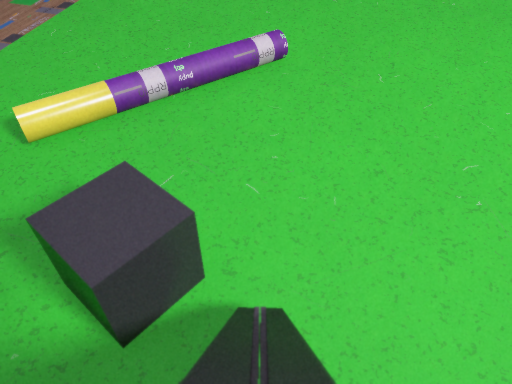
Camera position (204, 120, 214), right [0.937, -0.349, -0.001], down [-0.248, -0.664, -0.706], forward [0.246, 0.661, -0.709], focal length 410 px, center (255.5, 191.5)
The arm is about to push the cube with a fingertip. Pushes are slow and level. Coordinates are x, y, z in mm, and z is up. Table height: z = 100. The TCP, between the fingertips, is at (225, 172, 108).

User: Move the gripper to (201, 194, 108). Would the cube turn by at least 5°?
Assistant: No.

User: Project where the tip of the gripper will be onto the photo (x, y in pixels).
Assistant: (160, 280)

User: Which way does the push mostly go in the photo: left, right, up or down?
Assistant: left

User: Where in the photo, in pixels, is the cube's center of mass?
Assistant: (124, 251)

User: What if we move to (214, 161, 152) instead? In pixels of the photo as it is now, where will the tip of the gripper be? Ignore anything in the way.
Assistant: (226, 274)

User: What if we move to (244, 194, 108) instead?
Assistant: (290, 243)

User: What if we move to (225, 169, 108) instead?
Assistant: (263, 329)

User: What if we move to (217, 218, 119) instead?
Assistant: (189, 189)
